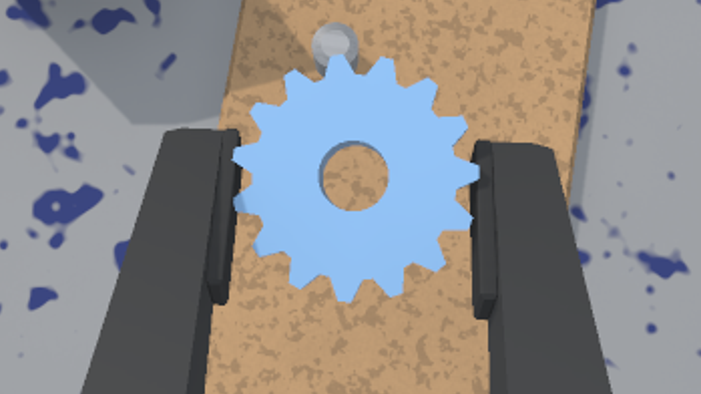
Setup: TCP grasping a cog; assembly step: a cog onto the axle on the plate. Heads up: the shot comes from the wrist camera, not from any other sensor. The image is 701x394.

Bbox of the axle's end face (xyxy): [320, 29, 349, 57]
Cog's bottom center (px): (356, 179)
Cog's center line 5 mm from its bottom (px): (354, 176)
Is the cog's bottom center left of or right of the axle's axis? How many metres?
0.0032 m right
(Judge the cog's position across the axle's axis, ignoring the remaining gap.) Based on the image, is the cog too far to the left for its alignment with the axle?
No
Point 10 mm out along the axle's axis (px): (334, 31)
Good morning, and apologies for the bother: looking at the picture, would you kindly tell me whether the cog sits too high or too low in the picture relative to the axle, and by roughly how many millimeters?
Too low, by 25.6 mm
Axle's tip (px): (335, 43)
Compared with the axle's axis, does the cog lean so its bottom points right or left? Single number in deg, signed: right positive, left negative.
3.0
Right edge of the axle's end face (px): (349, 43)
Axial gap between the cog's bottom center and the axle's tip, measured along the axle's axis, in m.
Unclear when looking along the axis: probably 0.0230 to 0.0420 m. A side view would settle it.
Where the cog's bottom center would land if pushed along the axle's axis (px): (355, 193)
